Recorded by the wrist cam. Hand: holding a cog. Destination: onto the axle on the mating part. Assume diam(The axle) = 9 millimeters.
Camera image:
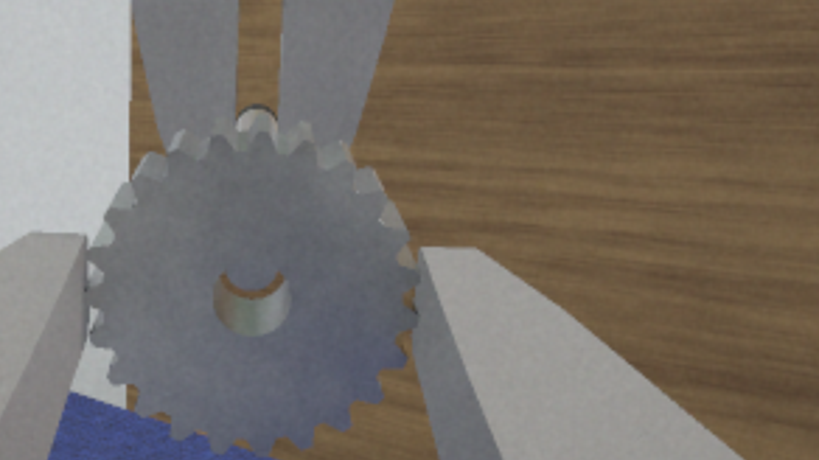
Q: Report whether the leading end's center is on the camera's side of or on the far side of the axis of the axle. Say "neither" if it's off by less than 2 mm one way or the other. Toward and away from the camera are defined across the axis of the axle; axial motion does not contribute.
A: camera's side

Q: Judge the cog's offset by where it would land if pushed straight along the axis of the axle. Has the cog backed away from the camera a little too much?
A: No
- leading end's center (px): [252, 265]
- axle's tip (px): [251, 265]
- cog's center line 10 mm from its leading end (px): [251, 288]
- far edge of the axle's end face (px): [250, 290]
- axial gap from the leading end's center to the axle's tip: 37 mm
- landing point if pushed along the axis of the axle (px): [254, 201]
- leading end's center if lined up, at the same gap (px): [248, 342]
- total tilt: 0 degrees
